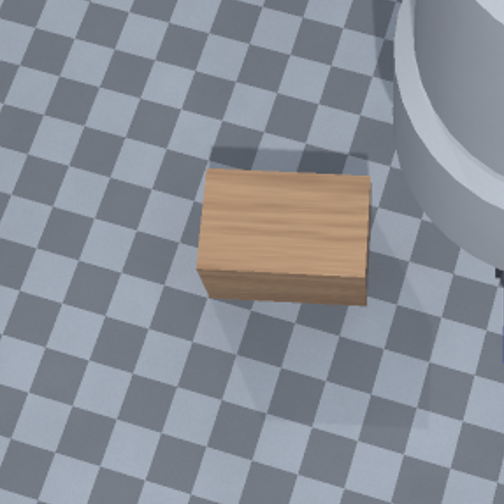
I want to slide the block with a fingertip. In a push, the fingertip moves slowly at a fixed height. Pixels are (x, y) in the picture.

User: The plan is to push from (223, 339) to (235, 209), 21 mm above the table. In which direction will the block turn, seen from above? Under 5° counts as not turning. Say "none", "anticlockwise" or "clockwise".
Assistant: clockwise
